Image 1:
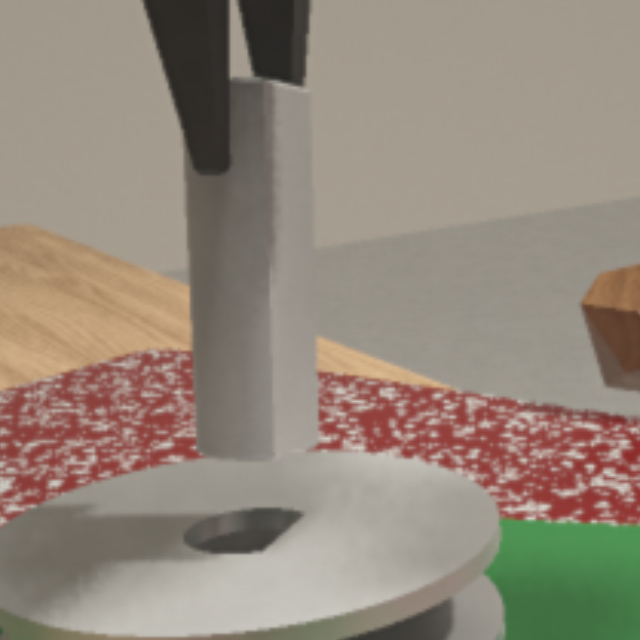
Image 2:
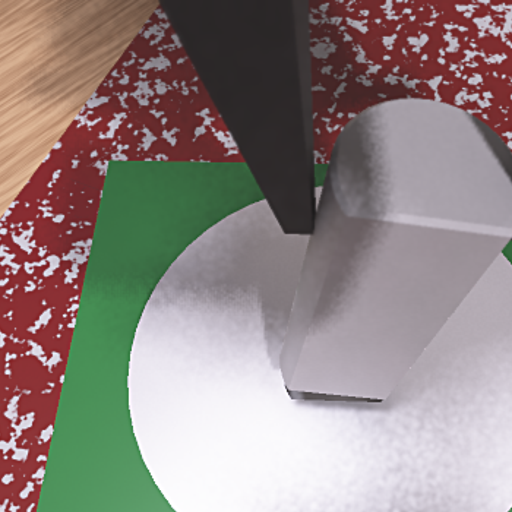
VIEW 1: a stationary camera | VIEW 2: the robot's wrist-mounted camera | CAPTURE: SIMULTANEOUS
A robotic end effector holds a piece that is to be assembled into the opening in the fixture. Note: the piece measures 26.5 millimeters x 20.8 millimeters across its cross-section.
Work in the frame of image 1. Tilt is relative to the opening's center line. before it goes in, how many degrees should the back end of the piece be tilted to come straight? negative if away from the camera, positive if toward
+9°
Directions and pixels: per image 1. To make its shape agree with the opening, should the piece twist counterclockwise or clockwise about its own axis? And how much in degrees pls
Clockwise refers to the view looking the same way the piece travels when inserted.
0°
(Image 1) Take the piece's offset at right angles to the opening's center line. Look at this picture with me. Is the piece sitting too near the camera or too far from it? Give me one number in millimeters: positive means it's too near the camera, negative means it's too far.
+1.7 mm
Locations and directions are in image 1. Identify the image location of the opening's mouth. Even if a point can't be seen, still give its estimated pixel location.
[249, 530]
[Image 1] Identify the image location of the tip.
[263, 452]
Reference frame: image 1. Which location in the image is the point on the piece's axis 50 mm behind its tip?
[254, 190]
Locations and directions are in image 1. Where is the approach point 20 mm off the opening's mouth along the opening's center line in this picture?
[238, 435]
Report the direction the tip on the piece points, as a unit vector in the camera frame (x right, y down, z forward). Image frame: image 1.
[0.01, 0.97, 0.23]
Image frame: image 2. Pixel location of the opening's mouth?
[336, 370]
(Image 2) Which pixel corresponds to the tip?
[338, 364]
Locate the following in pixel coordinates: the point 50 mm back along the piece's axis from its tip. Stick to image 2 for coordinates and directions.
[394, 249]
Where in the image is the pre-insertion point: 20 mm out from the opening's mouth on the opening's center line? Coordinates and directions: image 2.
[336, 338]
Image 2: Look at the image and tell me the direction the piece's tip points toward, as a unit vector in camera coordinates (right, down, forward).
[-0.14, 0.38, 0.92]
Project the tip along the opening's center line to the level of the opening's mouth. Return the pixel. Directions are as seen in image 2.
[338, 388]
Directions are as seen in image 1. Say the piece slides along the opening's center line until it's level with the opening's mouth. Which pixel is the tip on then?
[272, 530]
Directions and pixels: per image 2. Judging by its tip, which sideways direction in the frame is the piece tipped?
Left
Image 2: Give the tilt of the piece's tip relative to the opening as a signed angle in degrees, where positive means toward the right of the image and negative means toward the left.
-10°
